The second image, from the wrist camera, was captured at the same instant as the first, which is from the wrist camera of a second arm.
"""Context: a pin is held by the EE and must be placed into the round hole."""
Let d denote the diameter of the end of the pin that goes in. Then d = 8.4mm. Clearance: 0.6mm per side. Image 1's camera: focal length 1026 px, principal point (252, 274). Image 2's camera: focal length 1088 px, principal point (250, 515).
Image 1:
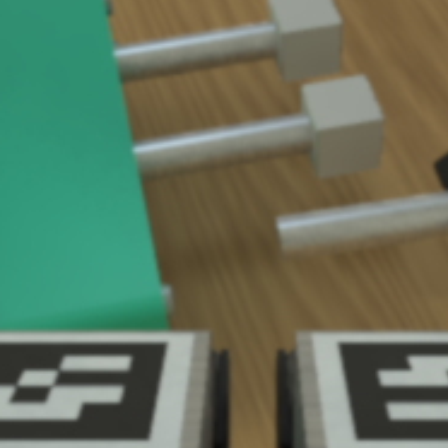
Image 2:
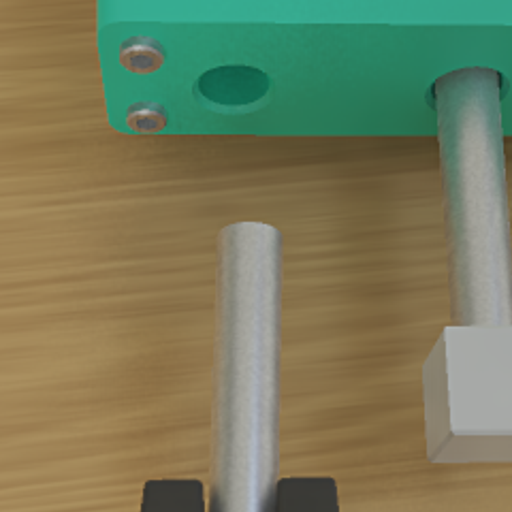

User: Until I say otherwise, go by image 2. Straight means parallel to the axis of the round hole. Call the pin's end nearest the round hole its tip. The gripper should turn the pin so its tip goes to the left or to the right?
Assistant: So the tip goes to the left.
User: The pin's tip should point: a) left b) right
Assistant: a
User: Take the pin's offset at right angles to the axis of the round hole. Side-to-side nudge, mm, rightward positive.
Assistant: -2 mm
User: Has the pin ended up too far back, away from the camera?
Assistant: No
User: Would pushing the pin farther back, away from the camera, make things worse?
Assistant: No
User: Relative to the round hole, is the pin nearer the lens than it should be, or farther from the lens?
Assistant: Nearer
